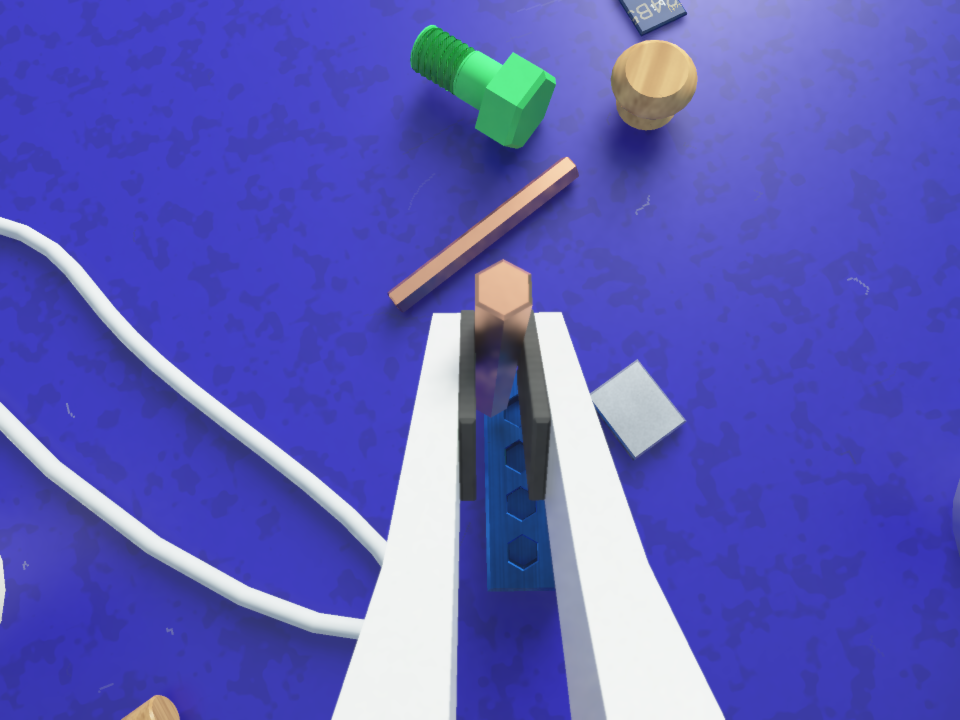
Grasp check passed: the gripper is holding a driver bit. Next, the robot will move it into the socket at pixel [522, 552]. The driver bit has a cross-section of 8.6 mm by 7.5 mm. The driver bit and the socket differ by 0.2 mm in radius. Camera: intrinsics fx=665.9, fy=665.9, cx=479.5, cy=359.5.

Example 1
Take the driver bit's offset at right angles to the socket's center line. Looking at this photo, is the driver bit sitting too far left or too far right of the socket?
It's sitting too far left.
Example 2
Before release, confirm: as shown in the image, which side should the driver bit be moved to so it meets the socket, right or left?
Right
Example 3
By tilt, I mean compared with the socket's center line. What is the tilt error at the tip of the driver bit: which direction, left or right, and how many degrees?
Left, 4°
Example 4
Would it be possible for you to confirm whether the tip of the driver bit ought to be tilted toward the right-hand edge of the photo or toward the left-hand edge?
It ought to be tilted toward the right-hand edge.
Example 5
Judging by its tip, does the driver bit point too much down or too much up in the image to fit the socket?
down
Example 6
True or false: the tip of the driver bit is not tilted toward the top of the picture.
True
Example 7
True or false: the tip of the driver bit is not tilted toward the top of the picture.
True
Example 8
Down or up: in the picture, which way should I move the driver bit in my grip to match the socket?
down
